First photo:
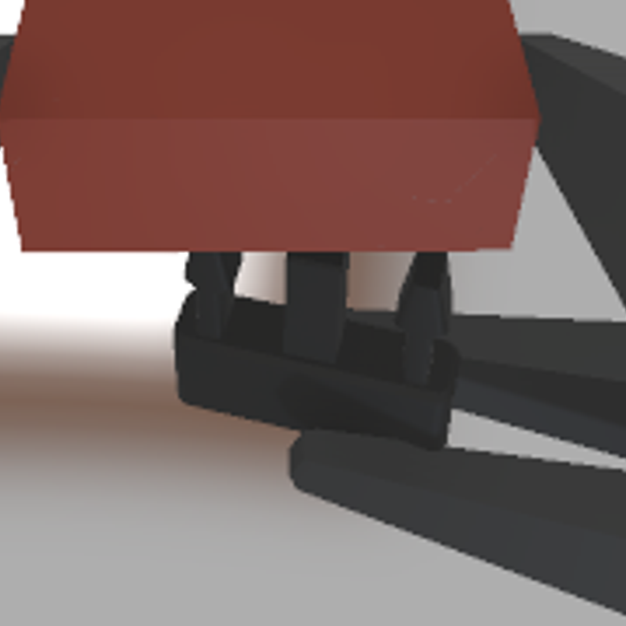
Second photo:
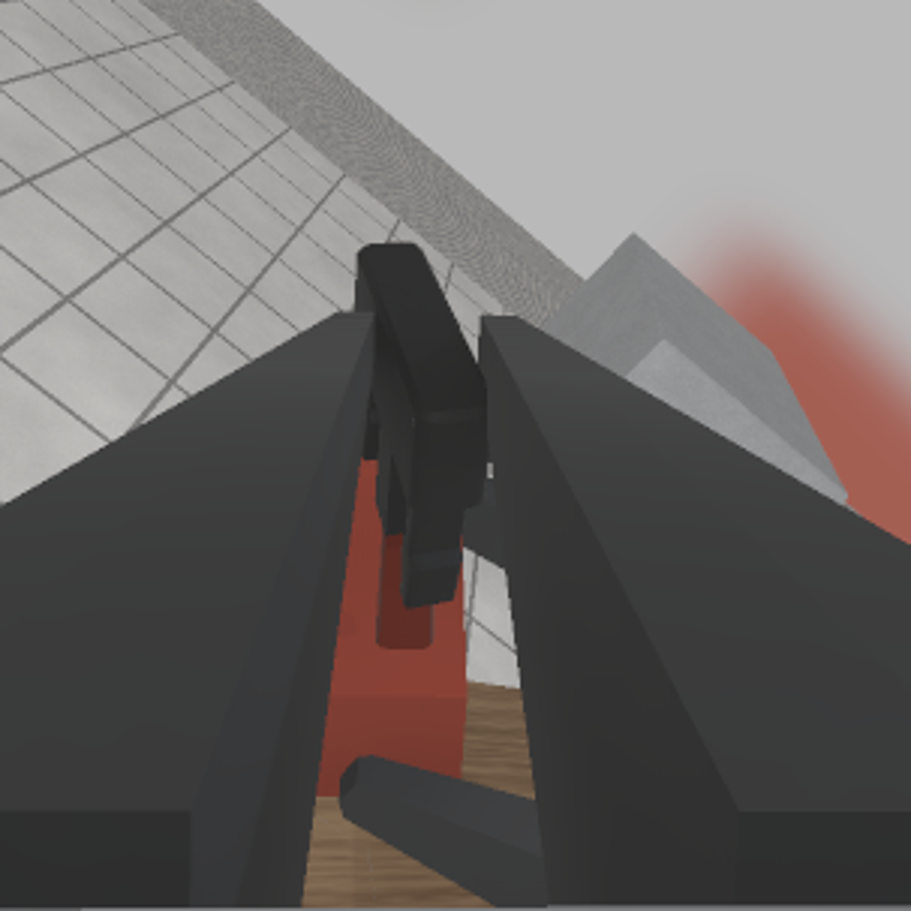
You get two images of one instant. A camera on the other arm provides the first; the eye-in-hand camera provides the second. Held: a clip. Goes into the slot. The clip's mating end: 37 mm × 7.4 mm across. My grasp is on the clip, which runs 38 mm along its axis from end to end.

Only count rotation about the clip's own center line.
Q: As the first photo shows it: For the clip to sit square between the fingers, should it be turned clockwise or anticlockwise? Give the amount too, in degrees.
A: Anticlockwise, 15 deg
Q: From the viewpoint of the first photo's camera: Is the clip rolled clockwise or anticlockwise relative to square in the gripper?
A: Clockwise
